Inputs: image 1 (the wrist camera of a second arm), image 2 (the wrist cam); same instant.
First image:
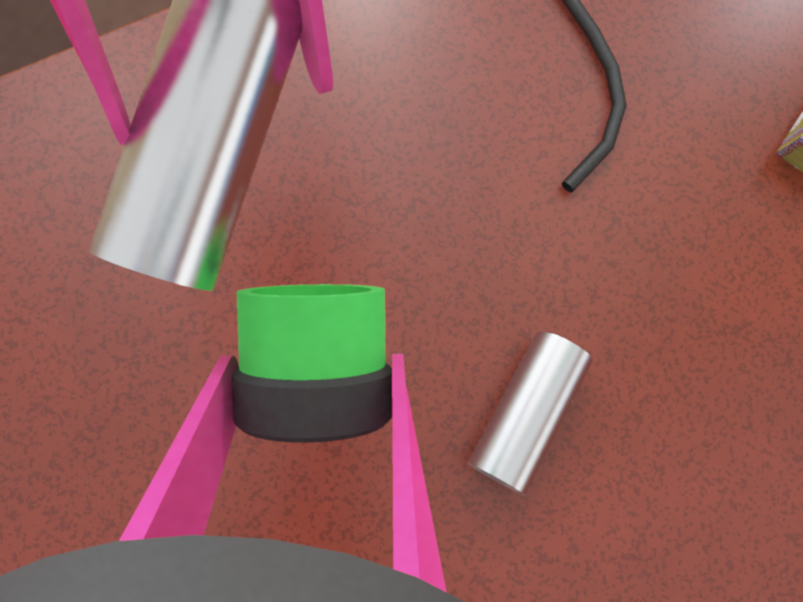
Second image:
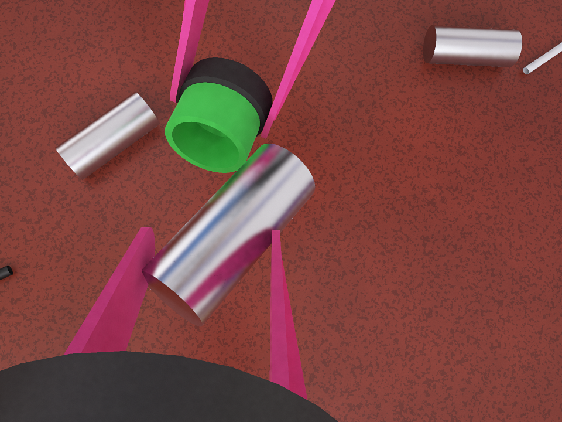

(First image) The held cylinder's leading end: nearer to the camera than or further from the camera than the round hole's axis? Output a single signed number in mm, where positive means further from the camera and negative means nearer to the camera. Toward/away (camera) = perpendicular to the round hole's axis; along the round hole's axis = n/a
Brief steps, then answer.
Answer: The first image: tip at [152, 270], round hole at [311, 290]
The second image: tip at [285, 171], round hole at [205, 146]
Let g be the gap along the axis, d the offset away from the first image's camera, and s the offset to the right in the first image
s ≈ -30.0 mm
In the first image it looks 4.2 mm out along the axis: 1.0 g + 0.08 d + 0.01 s = 4.2
In the second image it looks -3.8 mm out along the axis: 0.84 g + 0.51 d + 0.18 s = -3.8
Solving: g = 4.9 mm, d = -4.9 mm
So: -4.9

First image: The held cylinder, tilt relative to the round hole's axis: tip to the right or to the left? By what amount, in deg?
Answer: 20° left
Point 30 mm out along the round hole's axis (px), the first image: [308, 139]
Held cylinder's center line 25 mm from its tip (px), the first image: [196, 143]
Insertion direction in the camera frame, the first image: [0.01, 0.99, 0.10]
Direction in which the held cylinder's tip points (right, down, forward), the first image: [-0.33, 0.94, 0.02]
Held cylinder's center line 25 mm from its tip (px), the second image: [237, 225]
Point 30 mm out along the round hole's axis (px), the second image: [172, 219]
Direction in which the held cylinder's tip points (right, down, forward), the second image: [0.59, -0.69, 0.42]
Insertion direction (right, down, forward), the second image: [0.28, -0.83, 0.49]
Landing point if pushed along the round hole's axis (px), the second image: [289, 159]
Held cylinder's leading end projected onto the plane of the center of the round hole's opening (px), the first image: [154, 296]

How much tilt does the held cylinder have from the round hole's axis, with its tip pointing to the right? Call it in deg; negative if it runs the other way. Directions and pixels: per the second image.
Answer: 19
